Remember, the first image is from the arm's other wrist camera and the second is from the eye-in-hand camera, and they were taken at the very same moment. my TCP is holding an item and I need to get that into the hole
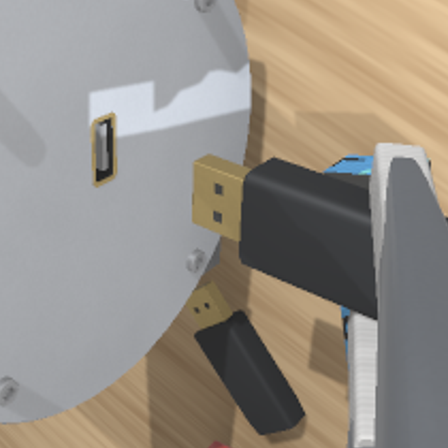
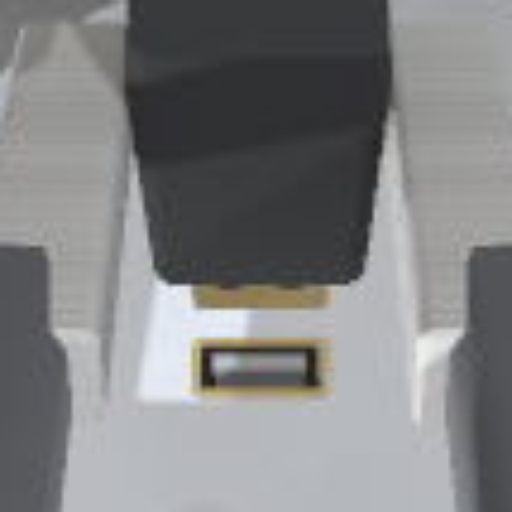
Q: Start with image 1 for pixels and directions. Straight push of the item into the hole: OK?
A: Yes. It's lined up and straight, so push it straight in.
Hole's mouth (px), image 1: [104, 150]
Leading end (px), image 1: [199, 188]
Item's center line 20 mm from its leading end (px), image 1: [297, 226]
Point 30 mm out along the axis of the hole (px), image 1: [229, 199]
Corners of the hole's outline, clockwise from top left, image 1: [94, 124], [112, 116], [113, 174], [96, 183]
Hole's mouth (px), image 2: [259, 368]
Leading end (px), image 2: [260, 285]
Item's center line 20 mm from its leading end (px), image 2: [259, 195]
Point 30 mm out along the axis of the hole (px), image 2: [259, 258]
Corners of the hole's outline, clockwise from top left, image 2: [200, 346], [318, 345], [319, 389], [199, 389]
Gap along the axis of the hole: 24 mm
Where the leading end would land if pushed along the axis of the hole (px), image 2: [260, 368]
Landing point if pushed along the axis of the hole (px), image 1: [104, 150]
